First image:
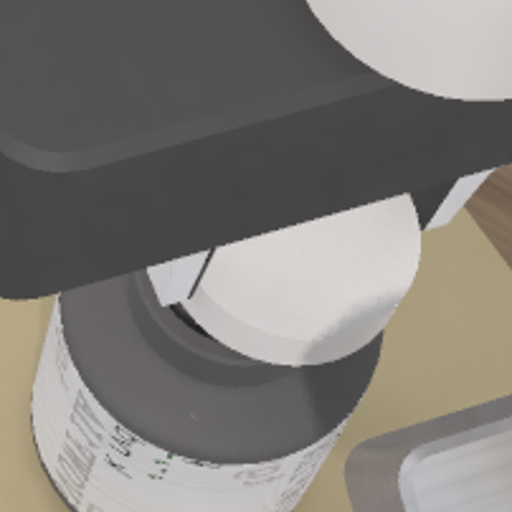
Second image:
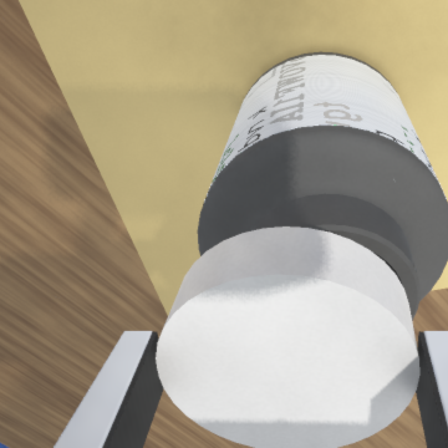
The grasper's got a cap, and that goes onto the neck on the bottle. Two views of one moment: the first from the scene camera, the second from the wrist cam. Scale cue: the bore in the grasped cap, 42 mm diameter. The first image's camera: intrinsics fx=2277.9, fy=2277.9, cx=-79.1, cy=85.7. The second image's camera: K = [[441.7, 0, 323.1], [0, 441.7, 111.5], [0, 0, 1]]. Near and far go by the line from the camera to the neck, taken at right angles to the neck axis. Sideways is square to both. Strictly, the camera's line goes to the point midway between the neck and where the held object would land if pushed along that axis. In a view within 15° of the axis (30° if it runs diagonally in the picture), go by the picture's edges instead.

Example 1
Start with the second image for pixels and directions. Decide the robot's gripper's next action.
Tilt the cap's tail end 2.3° to the right, pivoting on its leading end. Move the cap 0.0072 m to the right and 0.0020 m further from the camera. Then guide it straight on.
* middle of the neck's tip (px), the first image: (238, 266)
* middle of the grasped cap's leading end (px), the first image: (282, 253)
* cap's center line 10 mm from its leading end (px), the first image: (295, 229)
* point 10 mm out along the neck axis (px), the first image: (248, 244)
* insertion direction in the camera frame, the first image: [-0.05, 0.49, 0.87]
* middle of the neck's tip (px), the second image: (327, 302)
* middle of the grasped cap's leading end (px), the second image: (293, 318)
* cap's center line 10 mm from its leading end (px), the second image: (288, 364)
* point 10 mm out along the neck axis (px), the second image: (329, 343)
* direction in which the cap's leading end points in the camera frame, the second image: [0.02, -0.41, 0.91]
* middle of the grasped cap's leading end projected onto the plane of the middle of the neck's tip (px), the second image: (294, 295)
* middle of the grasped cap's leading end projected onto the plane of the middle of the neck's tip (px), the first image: (277, 266)
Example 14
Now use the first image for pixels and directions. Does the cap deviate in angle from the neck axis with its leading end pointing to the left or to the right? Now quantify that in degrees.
left, 1.3°
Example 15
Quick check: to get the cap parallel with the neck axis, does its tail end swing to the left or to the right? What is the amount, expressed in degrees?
left, 1.3°
